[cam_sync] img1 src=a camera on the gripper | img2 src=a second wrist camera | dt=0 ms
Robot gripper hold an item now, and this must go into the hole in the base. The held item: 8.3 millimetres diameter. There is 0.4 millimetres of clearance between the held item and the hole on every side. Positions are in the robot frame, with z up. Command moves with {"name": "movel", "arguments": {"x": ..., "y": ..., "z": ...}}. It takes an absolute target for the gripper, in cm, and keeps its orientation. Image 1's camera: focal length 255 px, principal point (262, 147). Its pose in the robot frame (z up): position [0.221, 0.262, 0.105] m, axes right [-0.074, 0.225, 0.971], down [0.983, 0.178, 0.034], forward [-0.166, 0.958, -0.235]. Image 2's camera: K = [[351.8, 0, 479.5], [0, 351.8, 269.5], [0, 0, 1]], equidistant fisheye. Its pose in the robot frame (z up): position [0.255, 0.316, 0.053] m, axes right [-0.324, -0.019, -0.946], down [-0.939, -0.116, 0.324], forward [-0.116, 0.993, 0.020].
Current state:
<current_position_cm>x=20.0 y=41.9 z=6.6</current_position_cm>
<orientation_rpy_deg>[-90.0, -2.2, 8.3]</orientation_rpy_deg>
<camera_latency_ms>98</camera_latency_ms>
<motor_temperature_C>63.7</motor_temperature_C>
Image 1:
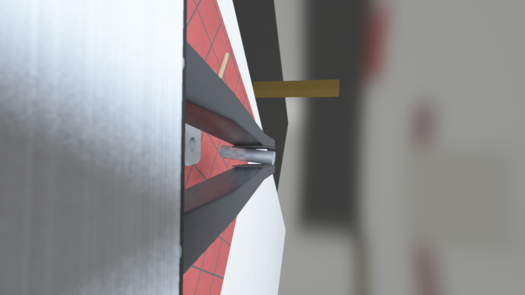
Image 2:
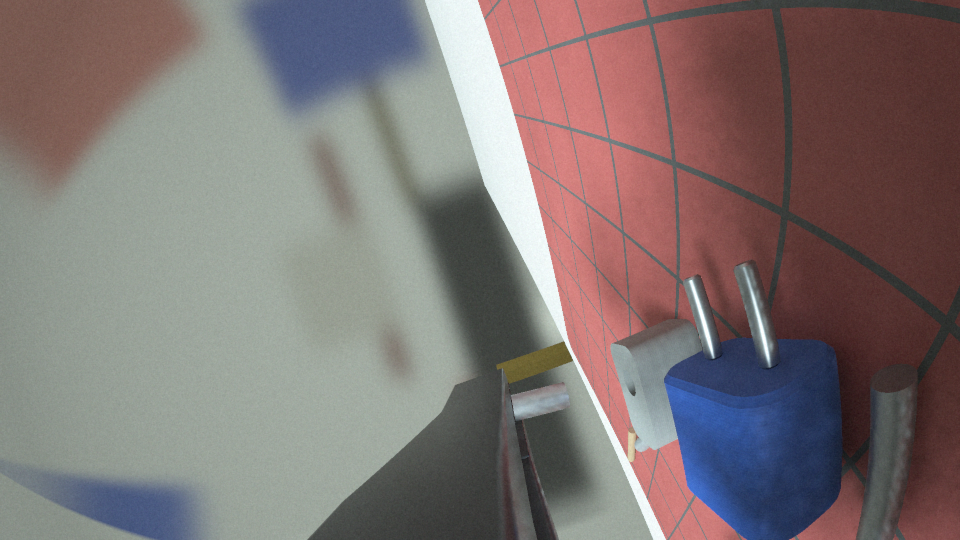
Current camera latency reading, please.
98 ms
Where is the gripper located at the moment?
x=20.0 y=41.9 z=6.6
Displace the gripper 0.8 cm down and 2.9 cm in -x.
{"name": "movel", "arguments": {"x": 17.1, "y": 41.9, "z": 5.8}}
